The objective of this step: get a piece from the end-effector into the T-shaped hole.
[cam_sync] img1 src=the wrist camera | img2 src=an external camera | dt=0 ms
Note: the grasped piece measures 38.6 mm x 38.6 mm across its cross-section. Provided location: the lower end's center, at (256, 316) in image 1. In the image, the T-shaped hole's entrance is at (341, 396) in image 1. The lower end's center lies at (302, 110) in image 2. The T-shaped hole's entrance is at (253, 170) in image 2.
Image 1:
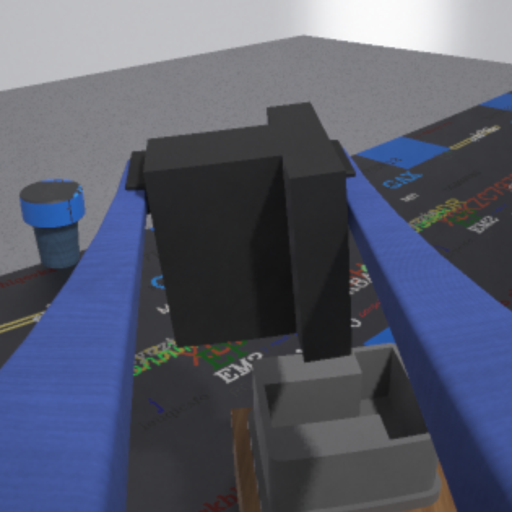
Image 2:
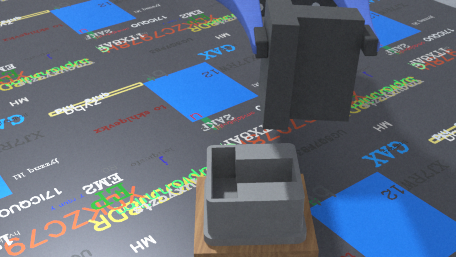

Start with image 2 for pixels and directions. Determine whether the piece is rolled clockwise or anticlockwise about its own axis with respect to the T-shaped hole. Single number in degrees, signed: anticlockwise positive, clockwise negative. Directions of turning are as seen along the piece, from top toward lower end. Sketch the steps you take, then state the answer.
Across its lower end, its midline runs from (260, 109) to (345, 112)
Matched to the T-shaped hole, that would run from (260, 109) to (344, 112)
So it's rolled about 1° clockwise
So: -1

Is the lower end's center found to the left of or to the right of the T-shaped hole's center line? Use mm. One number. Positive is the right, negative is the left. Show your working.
Lower end at (302, 110), T-shaped hole at (253, 170)
Gap along the axis ≈ 31.2 mm
Pushed straight in, it lands at (299, 166)
Its miss has a component of 46.2 px to the right
Scale that way ≈ 2.09 px/mm
Offset = 46.2 / 2.09 = 22.1 mm
So: 22.1

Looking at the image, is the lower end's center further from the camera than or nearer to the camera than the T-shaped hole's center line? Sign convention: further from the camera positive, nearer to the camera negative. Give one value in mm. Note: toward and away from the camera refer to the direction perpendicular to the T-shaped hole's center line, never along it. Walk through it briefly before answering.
Image 2: lower end at (302, 110), T-shaped hole at (253, 170)
Image 1: lower end at (256, 316), T-shaped hole at (341, 396)
Let g be the gap along the axis, d the offset away from image 2's camera, and s the offset to the right in image 2
s ≈ 22.1 mm
In image 2 it looks 27.2 mm out along the axis: 0.8 g + 0.61 d - 0.03 s = 27.2
In image 1 it looks 19.0 mm out along the axis: 0.77 g - 0.63 d - 0.08 s = 19.0
Solving: g = 31.0 mm, d = 5.0 mm
So: 5.0

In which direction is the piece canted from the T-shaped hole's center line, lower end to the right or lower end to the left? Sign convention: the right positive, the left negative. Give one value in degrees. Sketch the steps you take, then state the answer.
Lower end at (302, 110)
30 mm back along its center line: (310, 48)
If it were straight, that would be at (306, 50)
The difference has a component of 4.5 px to the right
At about 2.36 px/mm, that's 4.5 / 2.36 = 1.9 mm
Its top leans asin(1.9 / 30) = 4° that way, so its lower end points to the left
So: -4

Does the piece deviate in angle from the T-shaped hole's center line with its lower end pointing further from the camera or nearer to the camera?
nearer

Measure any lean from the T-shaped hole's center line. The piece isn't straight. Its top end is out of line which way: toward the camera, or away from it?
away
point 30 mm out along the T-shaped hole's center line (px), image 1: (345, 305)
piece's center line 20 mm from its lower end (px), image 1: (248, 248)
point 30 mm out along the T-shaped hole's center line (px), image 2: (253, 117)
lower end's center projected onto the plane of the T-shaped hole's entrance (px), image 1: (259, 412)

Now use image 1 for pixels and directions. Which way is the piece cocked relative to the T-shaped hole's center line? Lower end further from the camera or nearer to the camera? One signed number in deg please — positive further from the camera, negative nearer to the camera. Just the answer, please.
6
